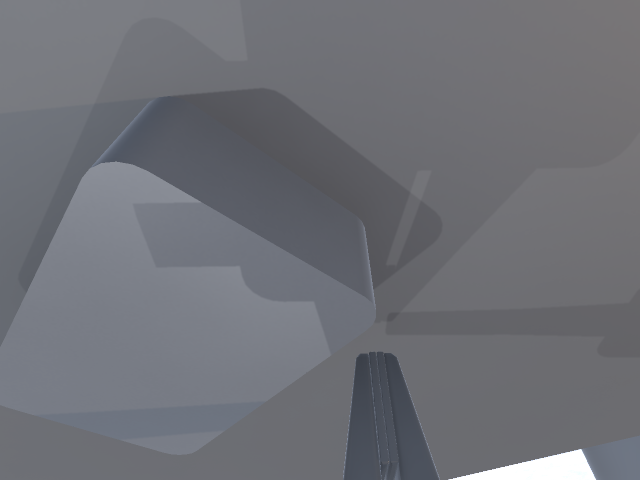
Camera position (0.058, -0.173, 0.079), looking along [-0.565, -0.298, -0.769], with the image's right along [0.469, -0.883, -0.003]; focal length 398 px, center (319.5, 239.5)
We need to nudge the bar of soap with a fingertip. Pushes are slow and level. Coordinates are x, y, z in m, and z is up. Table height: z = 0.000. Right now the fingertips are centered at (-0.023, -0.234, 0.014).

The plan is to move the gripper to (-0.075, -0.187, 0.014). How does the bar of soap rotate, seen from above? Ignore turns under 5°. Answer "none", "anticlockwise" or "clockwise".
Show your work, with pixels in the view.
The push goes from (374, 362) to (167, 403).
In the view, it goes mostly left.
The center of mass is at (175, 314).
The push's line passes below the center of mass.
Pushing left, below the center of mass, turns it clockwise.
Answer: clockwise

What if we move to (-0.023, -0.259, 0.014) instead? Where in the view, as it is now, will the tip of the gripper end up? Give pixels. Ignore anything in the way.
(444, 384)
